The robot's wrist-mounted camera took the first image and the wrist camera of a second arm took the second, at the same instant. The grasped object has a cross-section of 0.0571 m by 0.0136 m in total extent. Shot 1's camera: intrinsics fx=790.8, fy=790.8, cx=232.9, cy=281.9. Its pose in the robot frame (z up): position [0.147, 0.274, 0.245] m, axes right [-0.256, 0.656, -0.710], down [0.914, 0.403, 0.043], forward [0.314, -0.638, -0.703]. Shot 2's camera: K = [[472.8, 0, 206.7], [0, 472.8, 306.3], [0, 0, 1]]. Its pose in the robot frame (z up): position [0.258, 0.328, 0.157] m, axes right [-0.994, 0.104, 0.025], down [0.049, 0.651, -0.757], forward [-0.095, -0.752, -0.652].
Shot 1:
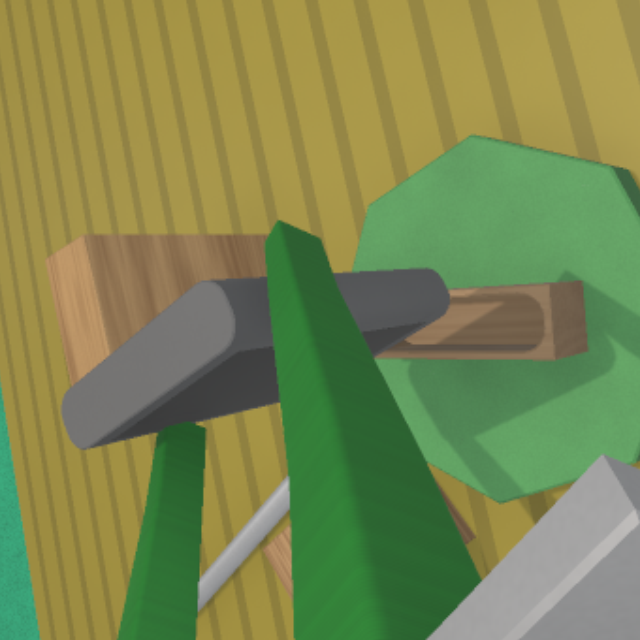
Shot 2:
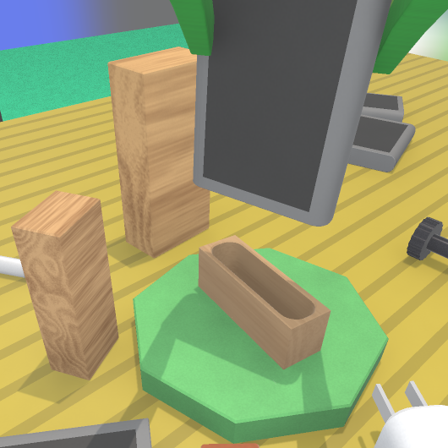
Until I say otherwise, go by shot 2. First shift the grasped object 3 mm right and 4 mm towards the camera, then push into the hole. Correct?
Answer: Not yet. Tilt the grasped object's tail end 2° away from the camera, pivoting on its leading end. Roll it 26° clockwise, as seen from its tail end. Then make that move, and push it straight in.
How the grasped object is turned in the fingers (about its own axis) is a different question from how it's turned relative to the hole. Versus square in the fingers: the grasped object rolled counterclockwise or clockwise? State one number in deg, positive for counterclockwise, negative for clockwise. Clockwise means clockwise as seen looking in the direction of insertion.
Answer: -22
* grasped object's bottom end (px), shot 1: [362, 335]
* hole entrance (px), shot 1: [444, 324]
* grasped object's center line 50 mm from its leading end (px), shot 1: [237, 356]
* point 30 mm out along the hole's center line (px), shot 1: [386, 333]
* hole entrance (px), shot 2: [259, 275]
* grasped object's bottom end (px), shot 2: [260, 198]
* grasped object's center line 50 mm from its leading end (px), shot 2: [280, 55]
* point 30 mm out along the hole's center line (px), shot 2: [267, 212]
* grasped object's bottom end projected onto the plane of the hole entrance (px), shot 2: [252, 269]
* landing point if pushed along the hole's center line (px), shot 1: [429, 325]
